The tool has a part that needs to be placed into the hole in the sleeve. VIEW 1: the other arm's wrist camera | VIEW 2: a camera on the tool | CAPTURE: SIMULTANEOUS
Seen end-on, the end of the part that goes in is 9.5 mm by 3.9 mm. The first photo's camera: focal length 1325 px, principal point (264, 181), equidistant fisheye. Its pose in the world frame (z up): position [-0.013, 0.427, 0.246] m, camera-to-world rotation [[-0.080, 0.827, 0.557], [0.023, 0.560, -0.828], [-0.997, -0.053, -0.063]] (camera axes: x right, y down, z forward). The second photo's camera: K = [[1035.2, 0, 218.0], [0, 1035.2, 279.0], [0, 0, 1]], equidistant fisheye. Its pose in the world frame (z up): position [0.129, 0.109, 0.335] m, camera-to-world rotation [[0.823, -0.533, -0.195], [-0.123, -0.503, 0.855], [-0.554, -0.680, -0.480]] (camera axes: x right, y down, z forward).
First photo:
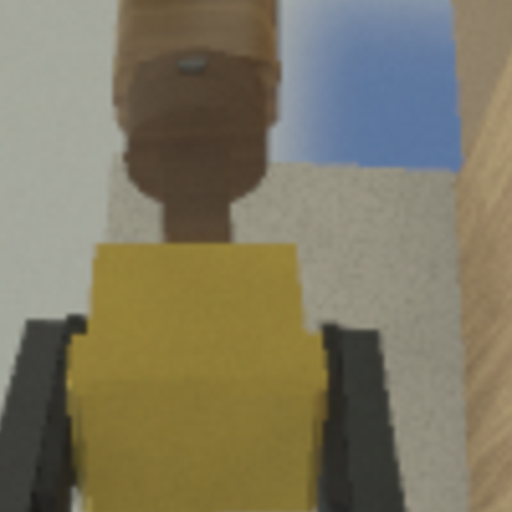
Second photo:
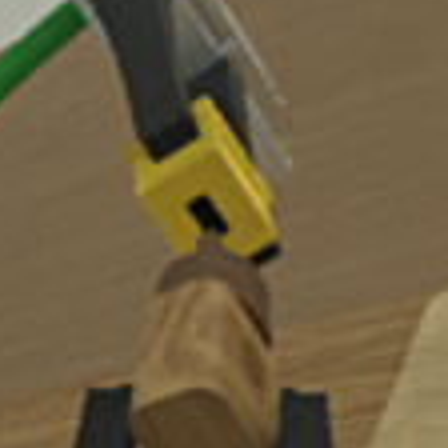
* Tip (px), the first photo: (196, 241)
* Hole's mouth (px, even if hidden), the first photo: (195, 303)
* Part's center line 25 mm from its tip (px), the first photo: (196, 120)
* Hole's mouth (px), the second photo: (208, 217)
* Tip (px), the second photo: (216, 248)
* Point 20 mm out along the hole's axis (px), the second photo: (218, 263)
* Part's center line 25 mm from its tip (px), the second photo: (212, 325)
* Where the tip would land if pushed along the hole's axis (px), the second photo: (209, 218)
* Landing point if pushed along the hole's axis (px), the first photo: (197, 304)
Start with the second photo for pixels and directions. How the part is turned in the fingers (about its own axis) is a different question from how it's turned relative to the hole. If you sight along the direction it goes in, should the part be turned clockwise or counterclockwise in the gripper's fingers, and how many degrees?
Clockwise, 27 degrees
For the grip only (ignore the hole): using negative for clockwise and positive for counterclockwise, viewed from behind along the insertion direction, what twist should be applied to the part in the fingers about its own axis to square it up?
-27°
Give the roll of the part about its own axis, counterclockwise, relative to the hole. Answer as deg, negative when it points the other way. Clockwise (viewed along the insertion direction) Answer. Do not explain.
-4
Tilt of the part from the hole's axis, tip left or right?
Right
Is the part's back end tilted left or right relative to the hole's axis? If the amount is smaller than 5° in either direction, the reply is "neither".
Left
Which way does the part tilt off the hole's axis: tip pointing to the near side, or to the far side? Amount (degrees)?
Near side, 3°
